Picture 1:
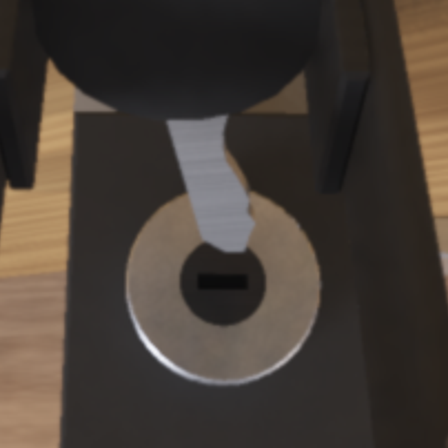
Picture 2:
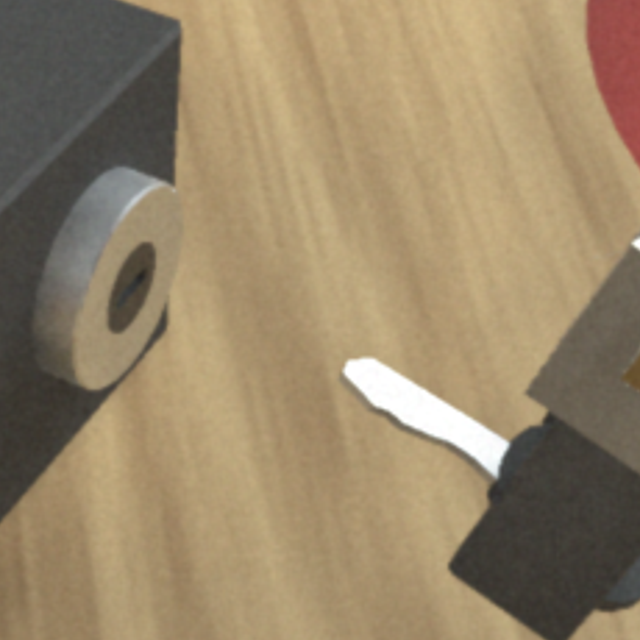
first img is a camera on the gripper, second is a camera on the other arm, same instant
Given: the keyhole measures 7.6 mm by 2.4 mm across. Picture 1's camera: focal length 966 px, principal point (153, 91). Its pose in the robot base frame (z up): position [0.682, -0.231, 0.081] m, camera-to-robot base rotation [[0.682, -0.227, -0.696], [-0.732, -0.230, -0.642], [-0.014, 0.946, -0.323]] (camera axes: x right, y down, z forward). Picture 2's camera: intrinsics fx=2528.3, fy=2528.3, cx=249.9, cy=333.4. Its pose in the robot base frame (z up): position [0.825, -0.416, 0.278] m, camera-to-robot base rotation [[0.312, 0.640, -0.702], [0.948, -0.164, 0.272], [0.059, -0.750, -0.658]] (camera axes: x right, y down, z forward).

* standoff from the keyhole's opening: 31.4 mm
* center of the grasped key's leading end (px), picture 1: (235, 245)
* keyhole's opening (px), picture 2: (131, 287)
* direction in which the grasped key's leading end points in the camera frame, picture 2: [-0.84, -0.52, -0.15]
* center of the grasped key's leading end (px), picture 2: (343, 370)
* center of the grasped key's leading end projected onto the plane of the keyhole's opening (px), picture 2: (131, 287)
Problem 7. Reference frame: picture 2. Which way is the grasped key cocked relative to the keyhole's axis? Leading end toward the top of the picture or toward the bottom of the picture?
up
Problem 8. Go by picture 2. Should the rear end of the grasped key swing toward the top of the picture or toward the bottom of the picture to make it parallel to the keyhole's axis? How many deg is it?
up, 10°
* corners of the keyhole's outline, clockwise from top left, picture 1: (197, 273), (248, 273), (248, 289), (197, 289)
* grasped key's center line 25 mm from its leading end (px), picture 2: (504, 469)
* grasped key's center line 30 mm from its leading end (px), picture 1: (189, 65)
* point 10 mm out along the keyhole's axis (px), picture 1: (226, 271)
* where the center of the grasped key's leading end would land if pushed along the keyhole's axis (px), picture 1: (222, 281)
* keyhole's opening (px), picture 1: (222, 281)
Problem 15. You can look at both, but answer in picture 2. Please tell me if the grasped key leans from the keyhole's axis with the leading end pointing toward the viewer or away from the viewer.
toward
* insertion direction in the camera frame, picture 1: [0.02, 0.32, 0.95]
